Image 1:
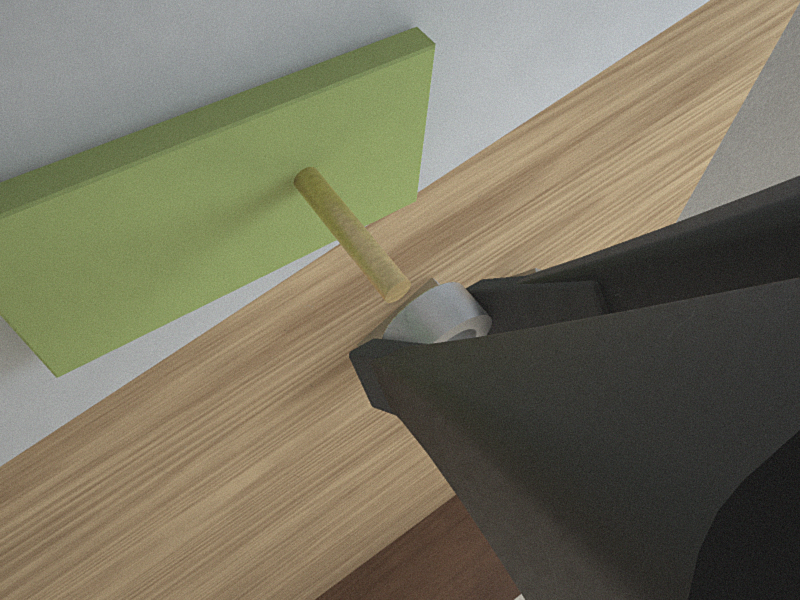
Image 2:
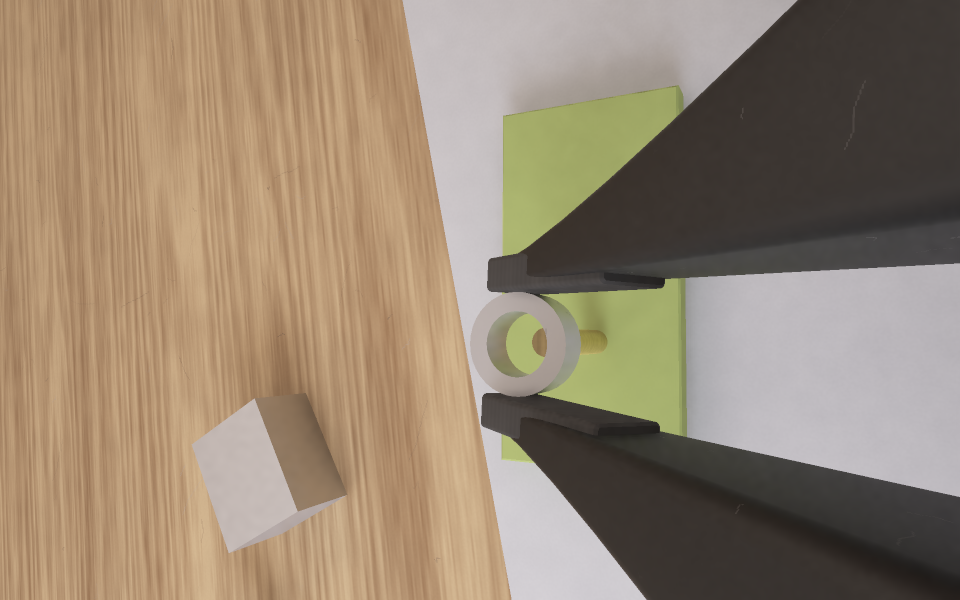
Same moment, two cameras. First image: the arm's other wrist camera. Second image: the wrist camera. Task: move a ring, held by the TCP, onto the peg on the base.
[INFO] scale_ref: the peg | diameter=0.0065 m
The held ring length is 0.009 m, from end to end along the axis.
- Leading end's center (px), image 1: (422, 318)
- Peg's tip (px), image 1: (398, 291)
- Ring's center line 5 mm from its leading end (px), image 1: (437, 336)
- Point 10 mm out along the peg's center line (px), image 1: (426, 326)
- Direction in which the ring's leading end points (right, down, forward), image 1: [-0.57, -0.71, 0.41]
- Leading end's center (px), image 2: (534, 343)
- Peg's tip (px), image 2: (545, 342)
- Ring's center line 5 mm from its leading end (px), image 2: (524, 343)
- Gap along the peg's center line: 8 mm
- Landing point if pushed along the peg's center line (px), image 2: (548, 343)
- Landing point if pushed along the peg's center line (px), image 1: (399, 289)

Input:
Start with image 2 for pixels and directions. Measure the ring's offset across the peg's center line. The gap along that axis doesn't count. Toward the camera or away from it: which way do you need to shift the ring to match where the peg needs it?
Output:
Away
